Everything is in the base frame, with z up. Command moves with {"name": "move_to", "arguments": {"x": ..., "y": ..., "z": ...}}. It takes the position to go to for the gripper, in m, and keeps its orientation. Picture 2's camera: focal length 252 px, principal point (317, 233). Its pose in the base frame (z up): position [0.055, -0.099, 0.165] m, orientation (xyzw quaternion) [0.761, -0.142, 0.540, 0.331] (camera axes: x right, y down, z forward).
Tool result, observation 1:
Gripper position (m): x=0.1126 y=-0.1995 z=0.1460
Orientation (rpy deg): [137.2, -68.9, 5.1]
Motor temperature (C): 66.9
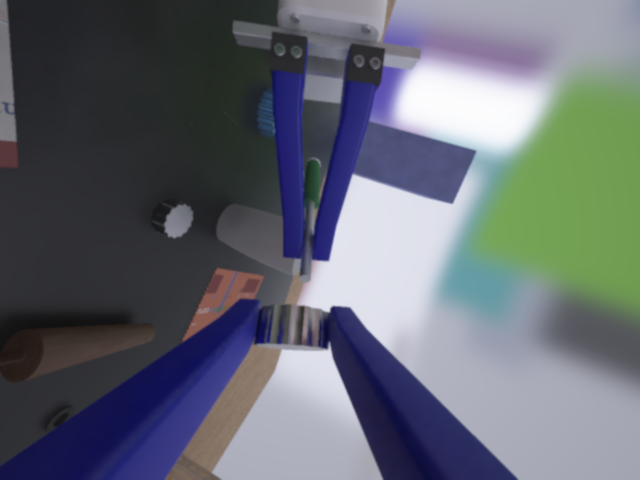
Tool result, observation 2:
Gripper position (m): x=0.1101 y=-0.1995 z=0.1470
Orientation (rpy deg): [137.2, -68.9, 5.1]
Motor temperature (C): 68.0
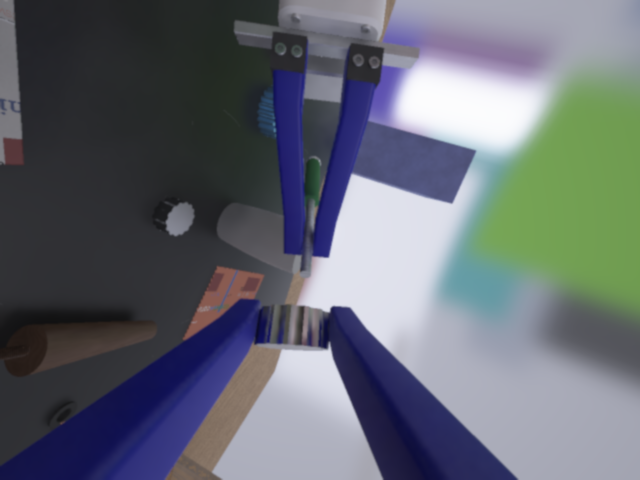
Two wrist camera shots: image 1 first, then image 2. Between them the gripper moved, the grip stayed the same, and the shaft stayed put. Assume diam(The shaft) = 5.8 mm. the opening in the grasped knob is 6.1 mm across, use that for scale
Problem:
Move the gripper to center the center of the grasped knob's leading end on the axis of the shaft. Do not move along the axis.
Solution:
{"name": "move_to", "arguments": {"x": 0.1113, "y": -0.2001, "z": 0.1501}}

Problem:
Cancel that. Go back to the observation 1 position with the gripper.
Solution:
{"name": "move_to", "arguments": {"x": 0.1126, "y": -0.1995, "z": 0.1460}}
